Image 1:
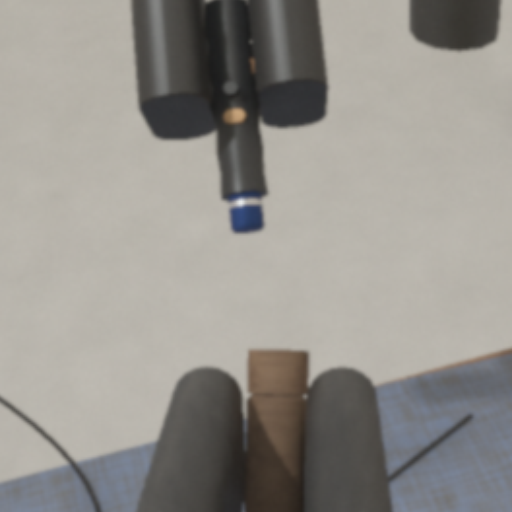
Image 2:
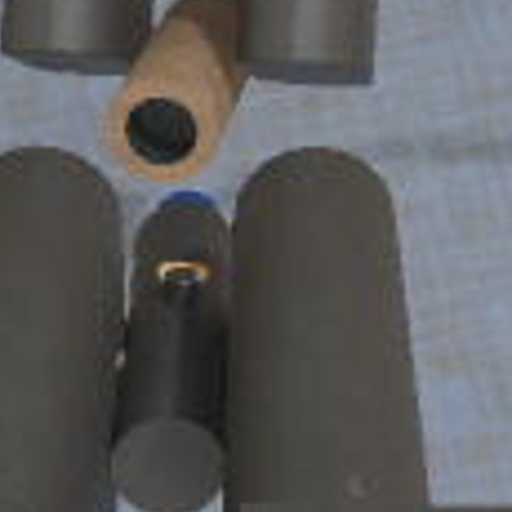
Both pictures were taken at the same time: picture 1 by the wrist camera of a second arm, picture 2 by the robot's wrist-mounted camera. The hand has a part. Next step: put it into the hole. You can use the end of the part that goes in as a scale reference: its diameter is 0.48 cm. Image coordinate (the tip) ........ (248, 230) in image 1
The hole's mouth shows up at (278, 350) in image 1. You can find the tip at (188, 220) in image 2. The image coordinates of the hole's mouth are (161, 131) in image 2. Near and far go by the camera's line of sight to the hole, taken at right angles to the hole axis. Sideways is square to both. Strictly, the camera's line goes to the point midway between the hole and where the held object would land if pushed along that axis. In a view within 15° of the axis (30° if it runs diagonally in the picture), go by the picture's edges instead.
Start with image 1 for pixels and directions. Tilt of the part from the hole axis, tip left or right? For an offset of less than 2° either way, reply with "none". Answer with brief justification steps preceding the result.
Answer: Tip at (248, 230)
30 mm back along its center line: (229, 35)
If it were straight, that would be at (256, 32)
The difference has a component of 27.2 px left
At about 6.82 px/mm, that's 27.2 / 6.82 = 4.0 mm
Its tail end leans asin(4.0 / 30) = 8° that way, so its tip points right
=> right
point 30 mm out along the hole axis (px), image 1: (285, 143)
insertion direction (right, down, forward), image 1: [-0.03, 0.99, 0.10]
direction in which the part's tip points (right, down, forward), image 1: [0.11, 0.99, 0.09]
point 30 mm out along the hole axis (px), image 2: (79, 290)
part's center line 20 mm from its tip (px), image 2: (177, 348)
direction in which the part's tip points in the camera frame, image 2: [0.00, -0.48, 0.88]
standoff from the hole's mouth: 17.1 mm
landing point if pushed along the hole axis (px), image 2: (225, 135)
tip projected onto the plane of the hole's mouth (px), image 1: (244, 350)
